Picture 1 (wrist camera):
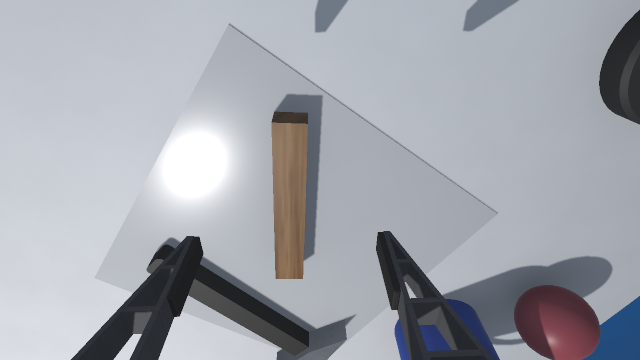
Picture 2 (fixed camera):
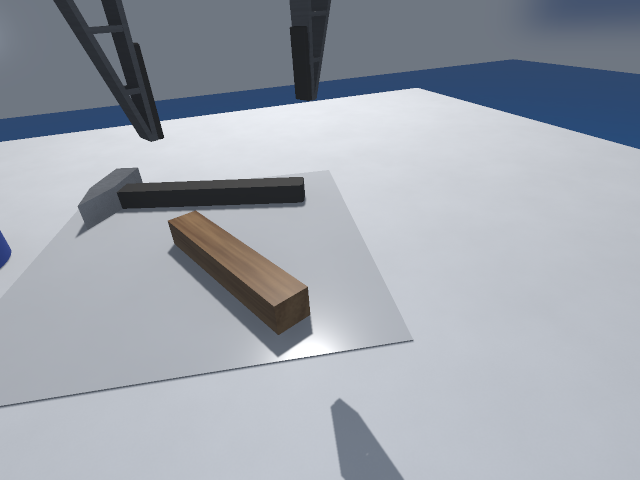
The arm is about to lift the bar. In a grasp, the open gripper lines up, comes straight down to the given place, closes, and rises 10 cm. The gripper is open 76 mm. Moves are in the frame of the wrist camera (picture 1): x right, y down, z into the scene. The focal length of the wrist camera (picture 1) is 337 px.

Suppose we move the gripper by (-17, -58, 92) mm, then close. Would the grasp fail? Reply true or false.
false

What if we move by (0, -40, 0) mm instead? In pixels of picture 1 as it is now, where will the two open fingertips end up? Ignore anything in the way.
(201, 151) and (376, 148)

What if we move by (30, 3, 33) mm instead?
(280, 238) and (422, 234)

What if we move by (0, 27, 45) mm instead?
(229, 277) and (363, 274)

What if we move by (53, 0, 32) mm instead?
(324, 233) and (466, 229)
